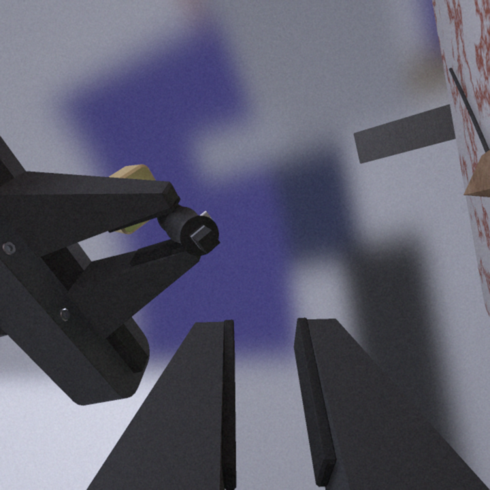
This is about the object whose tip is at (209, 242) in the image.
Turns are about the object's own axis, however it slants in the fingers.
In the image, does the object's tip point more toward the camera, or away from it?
Toward
